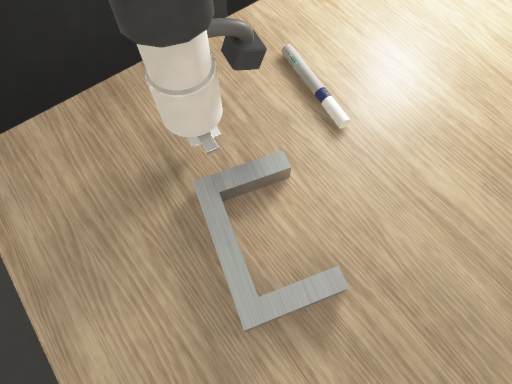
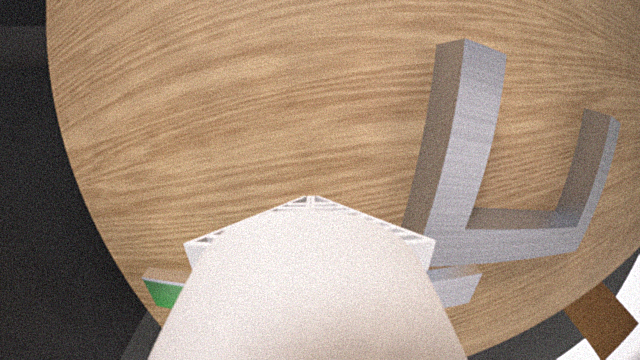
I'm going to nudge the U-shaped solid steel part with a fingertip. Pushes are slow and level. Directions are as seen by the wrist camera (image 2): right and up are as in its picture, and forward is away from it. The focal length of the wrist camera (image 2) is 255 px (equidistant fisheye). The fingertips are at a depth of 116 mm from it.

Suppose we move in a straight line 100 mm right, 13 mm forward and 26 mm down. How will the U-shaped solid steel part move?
It slides, and turns counterclockwise by about 15° (seen from above).
